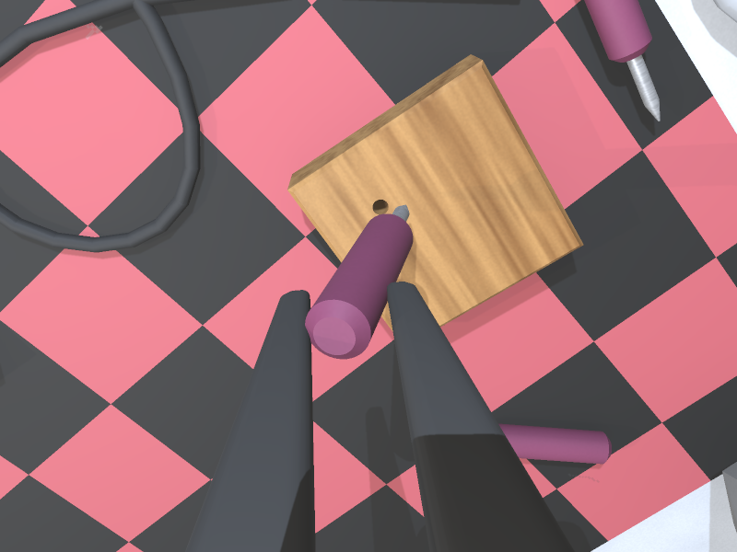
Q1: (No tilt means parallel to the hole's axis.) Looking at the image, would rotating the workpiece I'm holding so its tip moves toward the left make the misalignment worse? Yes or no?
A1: No
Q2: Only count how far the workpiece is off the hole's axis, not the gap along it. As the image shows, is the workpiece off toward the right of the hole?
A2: Yes
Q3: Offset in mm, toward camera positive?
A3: 2 mm
